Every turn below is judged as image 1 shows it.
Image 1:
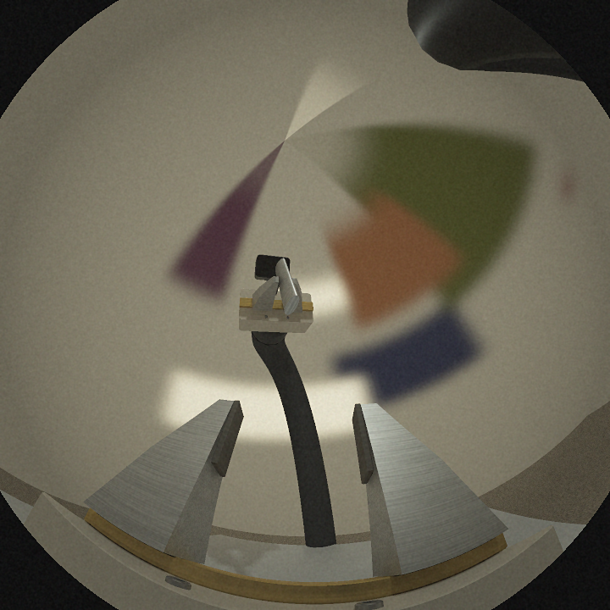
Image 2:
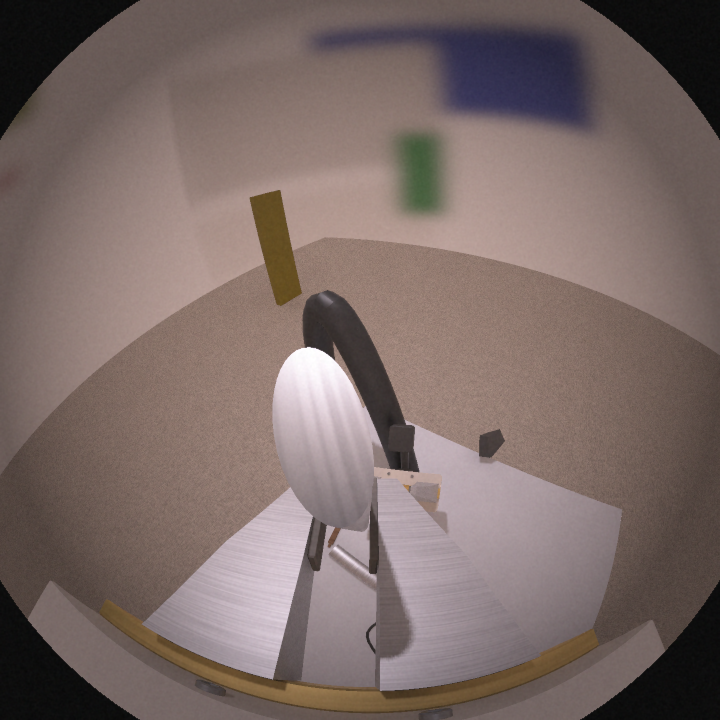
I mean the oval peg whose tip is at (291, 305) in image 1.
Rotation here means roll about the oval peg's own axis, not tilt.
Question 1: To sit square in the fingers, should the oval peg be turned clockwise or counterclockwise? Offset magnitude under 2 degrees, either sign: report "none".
Counterclockwise
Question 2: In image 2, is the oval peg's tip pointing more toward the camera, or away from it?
Away
